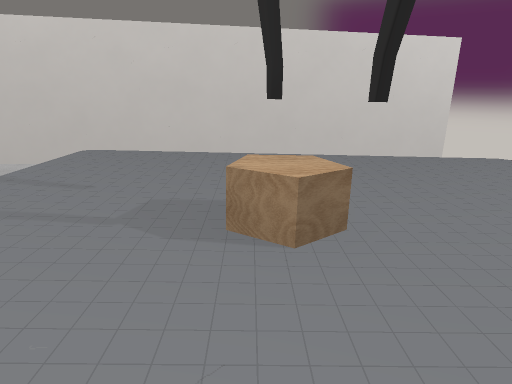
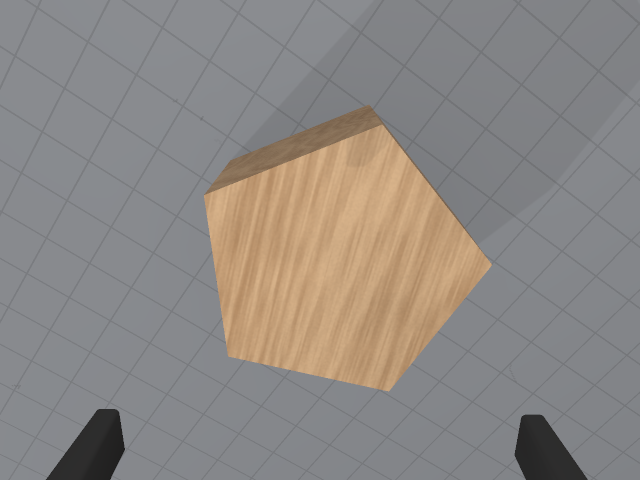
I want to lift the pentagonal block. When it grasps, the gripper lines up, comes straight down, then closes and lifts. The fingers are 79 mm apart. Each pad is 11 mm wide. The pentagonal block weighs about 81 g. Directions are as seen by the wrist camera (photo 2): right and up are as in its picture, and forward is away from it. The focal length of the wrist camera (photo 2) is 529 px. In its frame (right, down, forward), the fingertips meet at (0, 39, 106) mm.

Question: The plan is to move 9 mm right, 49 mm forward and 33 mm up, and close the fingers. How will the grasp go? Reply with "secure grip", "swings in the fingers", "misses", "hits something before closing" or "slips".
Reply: secure grip
